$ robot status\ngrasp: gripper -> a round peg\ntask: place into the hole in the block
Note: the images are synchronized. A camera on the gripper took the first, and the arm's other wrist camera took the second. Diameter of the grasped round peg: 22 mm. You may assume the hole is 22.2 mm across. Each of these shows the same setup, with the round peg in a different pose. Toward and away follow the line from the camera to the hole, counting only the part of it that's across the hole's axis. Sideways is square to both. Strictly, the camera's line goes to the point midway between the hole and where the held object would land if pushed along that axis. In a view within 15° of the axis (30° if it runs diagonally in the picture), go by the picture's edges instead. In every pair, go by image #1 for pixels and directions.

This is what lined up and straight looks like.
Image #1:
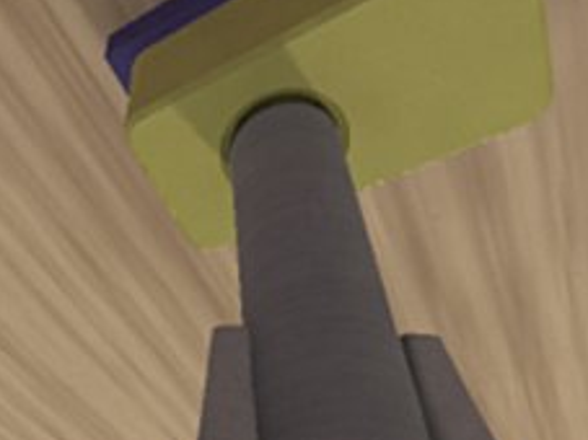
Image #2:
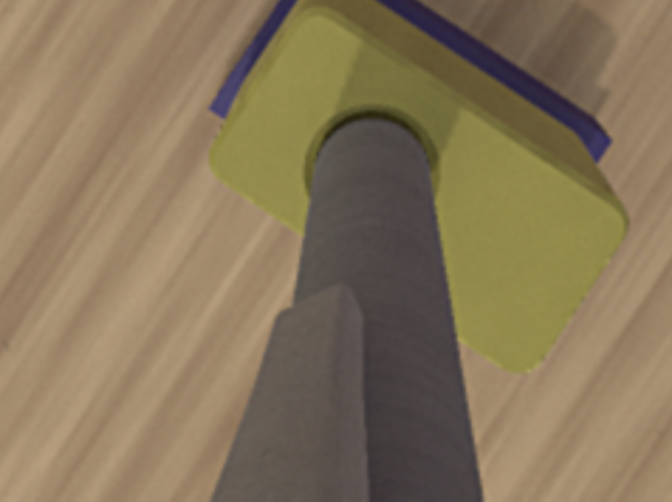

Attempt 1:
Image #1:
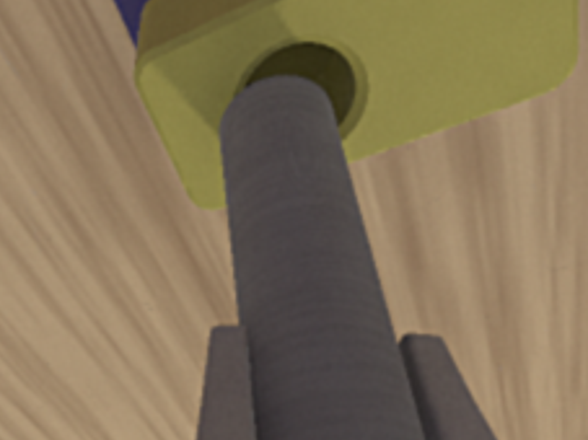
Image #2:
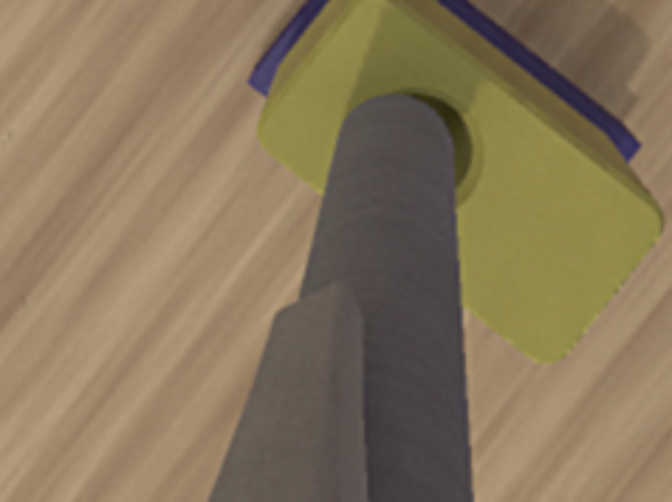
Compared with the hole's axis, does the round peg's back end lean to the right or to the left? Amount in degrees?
right, 0.3 deg

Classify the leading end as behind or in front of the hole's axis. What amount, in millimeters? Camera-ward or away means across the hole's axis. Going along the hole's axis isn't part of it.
behind, 1.1 mm

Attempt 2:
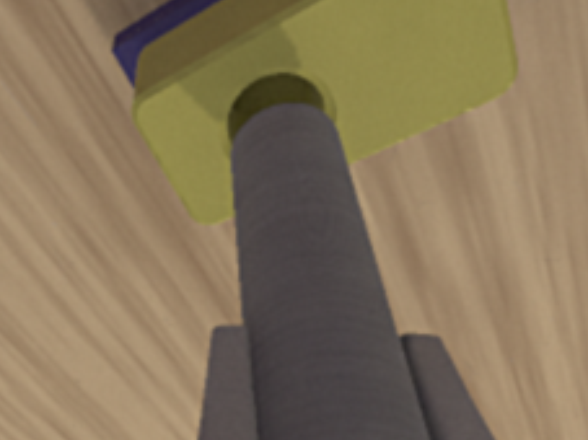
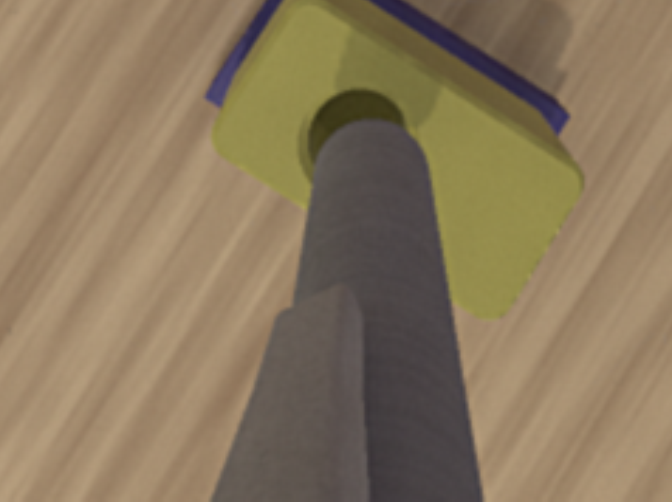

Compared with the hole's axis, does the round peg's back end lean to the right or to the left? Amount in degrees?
left, 1.5 deg

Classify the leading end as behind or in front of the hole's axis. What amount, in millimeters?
in front, 2.5 mm

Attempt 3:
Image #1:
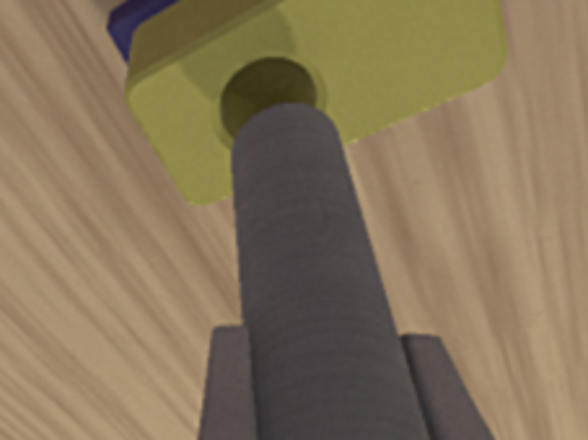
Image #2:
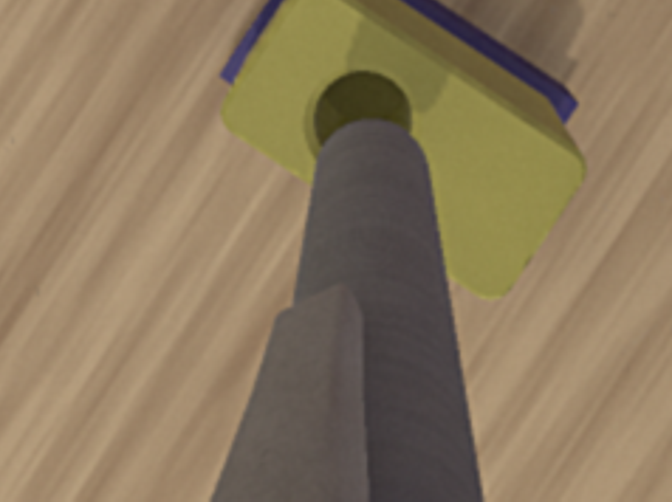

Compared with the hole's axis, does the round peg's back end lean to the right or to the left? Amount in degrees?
0.0 deg

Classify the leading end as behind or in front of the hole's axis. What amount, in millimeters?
in front, 1.0 mm
